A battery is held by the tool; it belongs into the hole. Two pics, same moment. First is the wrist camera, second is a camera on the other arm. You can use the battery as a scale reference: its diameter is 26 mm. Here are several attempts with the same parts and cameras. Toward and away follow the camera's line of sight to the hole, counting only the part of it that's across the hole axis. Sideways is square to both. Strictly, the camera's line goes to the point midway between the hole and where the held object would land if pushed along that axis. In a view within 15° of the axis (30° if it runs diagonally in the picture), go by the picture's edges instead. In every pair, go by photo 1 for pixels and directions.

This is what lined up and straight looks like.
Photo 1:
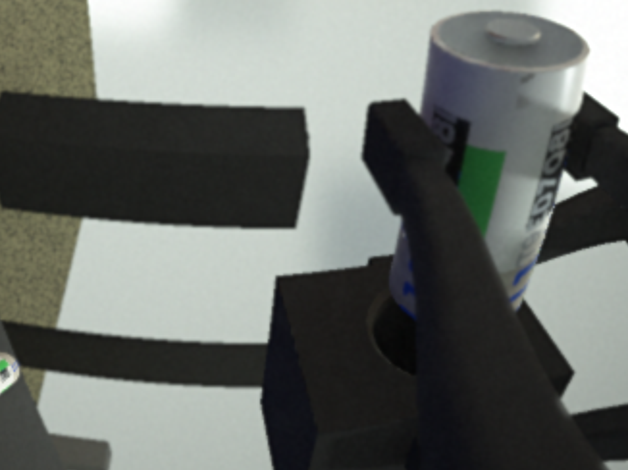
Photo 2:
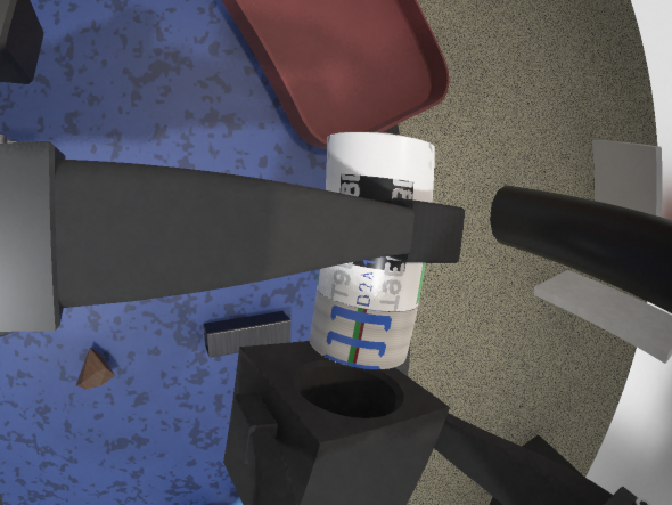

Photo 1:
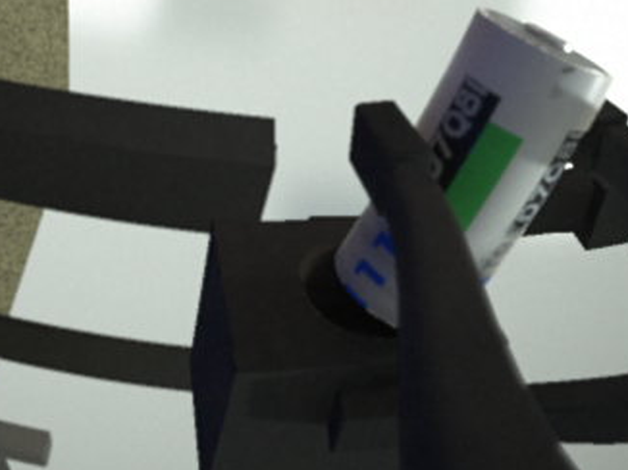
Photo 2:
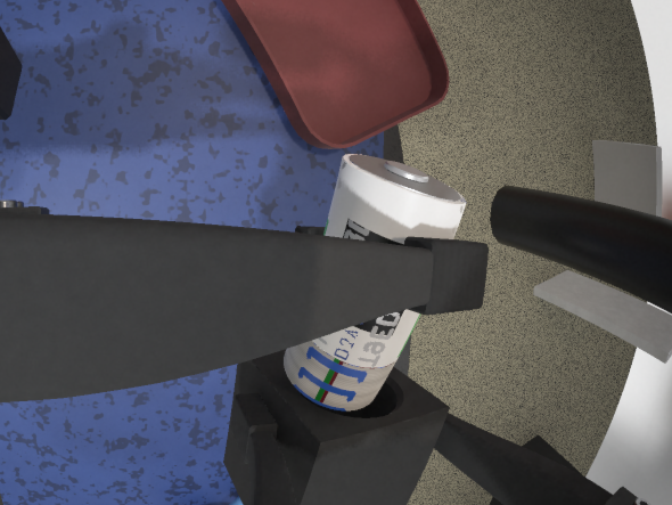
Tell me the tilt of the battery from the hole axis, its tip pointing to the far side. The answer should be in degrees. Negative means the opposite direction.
-9

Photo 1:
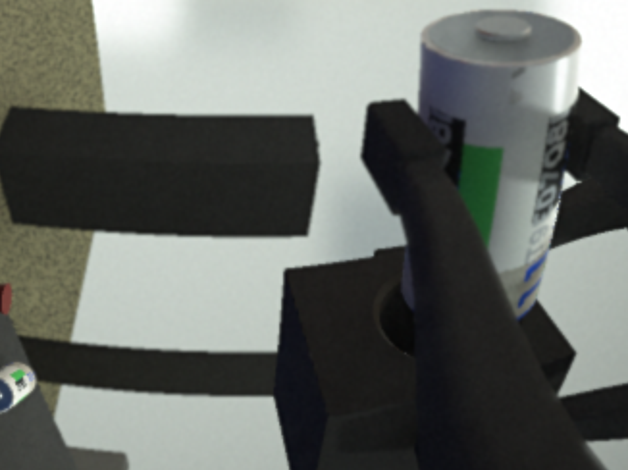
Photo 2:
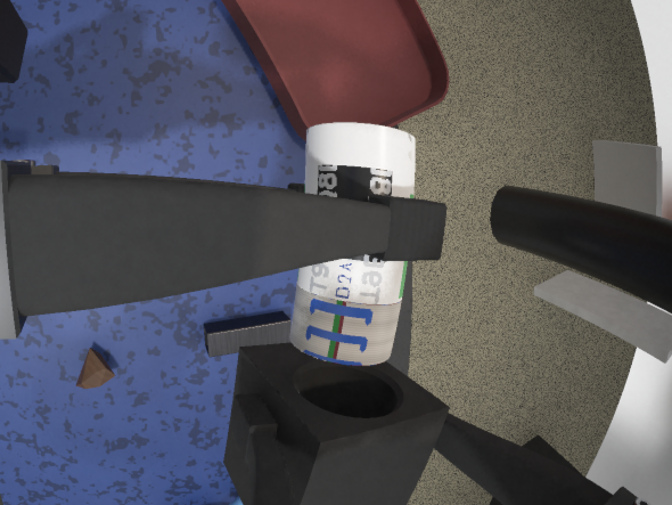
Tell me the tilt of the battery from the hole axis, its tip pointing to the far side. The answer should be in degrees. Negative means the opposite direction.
0

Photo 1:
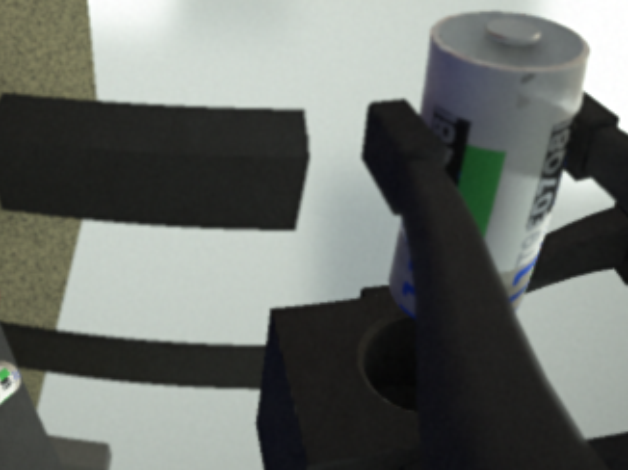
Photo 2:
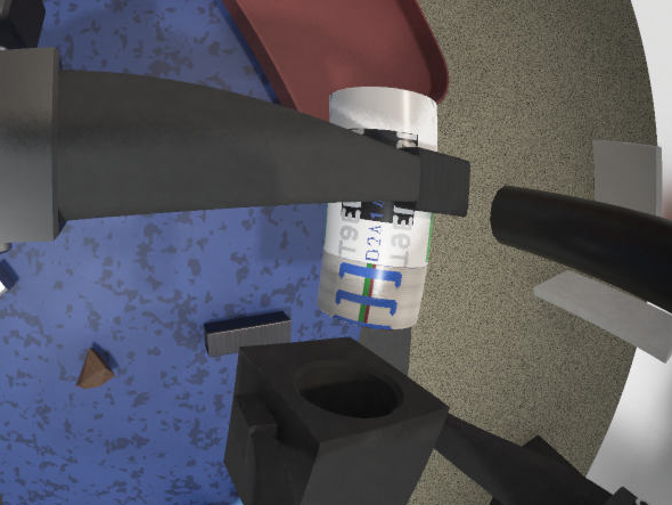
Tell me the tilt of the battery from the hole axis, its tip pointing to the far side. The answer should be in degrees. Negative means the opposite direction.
0

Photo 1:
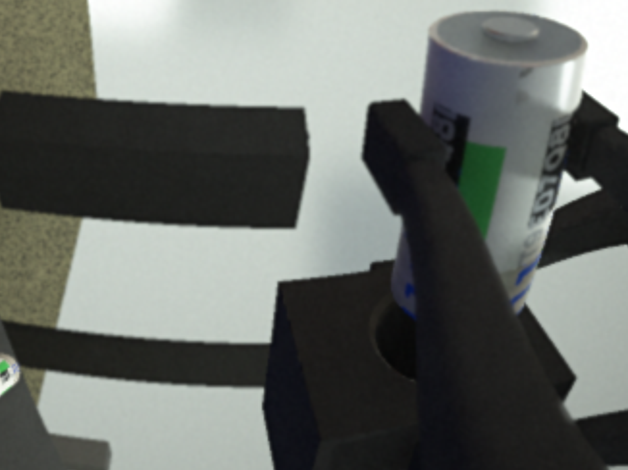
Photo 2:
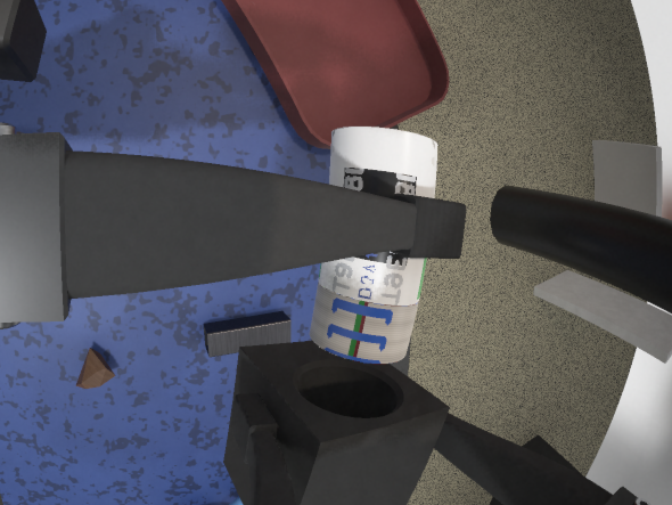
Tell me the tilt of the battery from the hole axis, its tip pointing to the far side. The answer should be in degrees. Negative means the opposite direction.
-2
